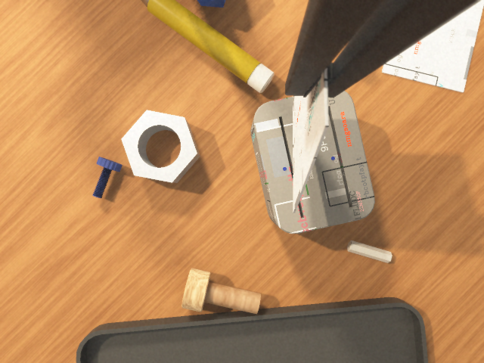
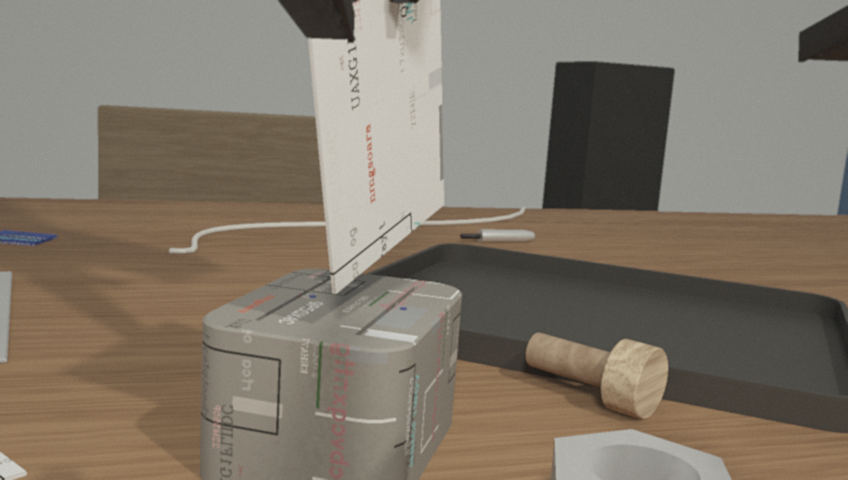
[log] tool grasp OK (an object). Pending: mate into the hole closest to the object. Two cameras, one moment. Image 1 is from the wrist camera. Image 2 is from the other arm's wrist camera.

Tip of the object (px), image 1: [293, 158]
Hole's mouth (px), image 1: [291, 167]
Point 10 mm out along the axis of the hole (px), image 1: [294, 166]
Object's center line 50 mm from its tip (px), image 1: [306, 104]
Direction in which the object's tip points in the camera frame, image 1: [0.04, 0.33, 0.94]
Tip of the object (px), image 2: [393, 245]
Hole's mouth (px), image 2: [390, 307]
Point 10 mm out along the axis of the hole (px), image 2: [392, 271]
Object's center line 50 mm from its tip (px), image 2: [383, 57]
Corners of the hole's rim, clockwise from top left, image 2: [354, 333], [413, 286], [418, 286], [360, 334]
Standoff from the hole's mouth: 17.8 mm
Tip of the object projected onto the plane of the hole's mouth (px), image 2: [389, 311]
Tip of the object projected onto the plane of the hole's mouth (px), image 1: [288, 160]
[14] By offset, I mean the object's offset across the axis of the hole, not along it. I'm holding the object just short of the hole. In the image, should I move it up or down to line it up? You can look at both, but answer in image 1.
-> down
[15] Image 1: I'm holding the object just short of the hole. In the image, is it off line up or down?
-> up
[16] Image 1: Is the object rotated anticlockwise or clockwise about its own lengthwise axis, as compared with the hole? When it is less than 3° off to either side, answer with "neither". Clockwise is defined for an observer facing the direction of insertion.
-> Clockwise
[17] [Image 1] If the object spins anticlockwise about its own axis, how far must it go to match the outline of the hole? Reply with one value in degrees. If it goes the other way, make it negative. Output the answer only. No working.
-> 14.5
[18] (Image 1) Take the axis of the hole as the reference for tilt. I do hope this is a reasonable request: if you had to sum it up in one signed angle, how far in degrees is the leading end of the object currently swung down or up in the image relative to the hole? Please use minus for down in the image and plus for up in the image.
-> -18.2°
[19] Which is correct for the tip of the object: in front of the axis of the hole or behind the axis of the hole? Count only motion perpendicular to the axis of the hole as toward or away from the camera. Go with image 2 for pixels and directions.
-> In front
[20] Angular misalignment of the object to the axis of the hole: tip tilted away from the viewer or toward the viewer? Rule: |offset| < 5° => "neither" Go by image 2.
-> Away
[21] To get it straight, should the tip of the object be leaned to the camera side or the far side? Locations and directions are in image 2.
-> Lean it 17.6° to the camera side.
